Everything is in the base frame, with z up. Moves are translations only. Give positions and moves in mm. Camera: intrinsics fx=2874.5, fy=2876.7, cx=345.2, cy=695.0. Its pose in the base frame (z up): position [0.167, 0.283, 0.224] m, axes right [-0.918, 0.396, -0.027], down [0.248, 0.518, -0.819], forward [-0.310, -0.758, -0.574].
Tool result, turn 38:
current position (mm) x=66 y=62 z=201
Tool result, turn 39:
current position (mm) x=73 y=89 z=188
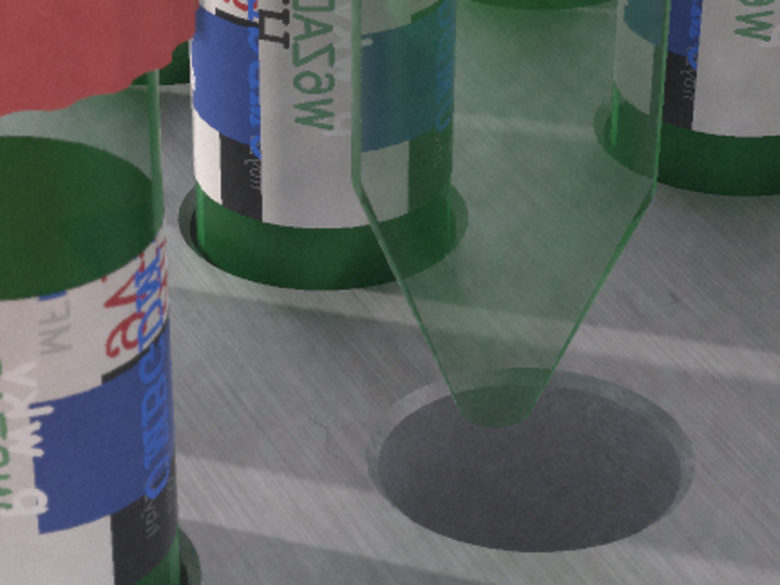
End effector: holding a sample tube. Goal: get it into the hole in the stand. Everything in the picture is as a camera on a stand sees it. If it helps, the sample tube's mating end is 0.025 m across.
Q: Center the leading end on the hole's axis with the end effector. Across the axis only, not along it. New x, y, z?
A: x=71 y=93 z=188
